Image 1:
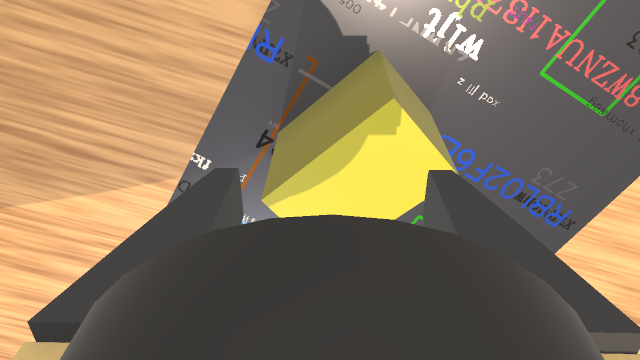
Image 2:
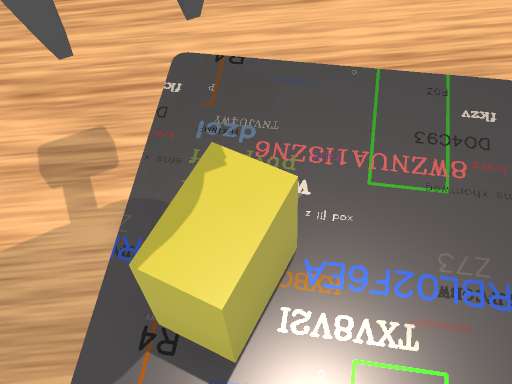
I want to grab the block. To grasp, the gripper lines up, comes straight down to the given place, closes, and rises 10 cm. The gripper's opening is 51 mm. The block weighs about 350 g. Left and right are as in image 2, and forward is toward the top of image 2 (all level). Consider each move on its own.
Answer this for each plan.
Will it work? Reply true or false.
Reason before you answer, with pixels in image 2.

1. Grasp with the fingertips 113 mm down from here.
Open fingertips: (127, 185) and (209, 157)
Their height above the table: 63 mm
Way in: a finger hits the block at (211, 142).
Answer: false

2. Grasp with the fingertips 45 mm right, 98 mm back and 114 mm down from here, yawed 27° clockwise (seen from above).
Open fingertips: (193, 326) and (293, 334)
Their height above the table: 61 mm
Way in: a finger hits the block at (189, 294).
Answer: false
